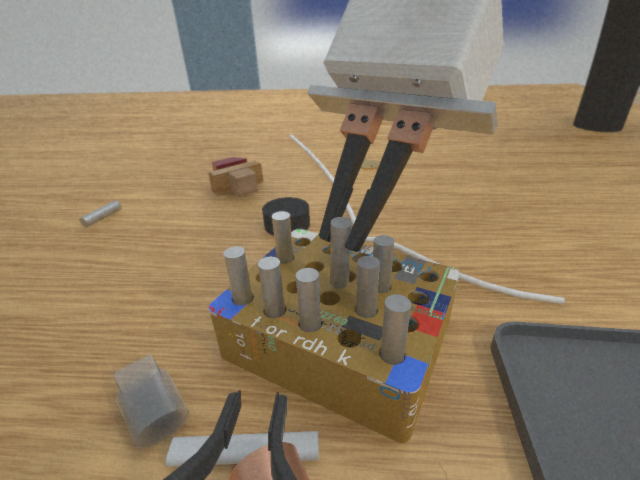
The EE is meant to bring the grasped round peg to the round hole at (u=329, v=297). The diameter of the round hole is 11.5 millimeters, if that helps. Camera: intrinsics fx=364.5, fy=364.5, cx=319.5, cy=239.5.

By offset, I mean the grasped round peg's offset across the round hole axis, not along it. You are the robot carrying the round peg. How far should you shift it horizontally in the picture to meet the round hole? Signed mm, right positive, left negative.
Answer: -5.4 mm

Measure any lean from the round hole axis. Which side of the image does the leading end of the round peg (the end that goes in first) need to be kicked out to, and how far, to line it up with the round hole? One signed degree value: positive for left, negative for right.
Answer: -2°

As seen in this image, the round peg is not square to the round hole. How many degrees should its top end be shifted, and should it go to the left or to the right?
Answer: 2 degrees, to the left

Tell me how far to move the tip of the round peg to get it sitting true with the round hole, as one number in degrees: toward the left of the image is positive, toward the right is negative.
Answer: -2°

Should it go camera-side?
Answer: Yes.

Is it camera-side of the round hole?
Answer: No.

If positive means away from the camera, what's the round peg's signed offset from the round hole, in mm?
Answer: +8.2 mm

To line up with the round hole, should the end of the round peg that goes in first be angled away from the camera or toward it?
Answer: toward

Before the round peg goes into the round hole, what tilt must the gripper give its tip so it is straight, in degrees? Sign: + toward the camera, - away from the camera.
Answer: +3°
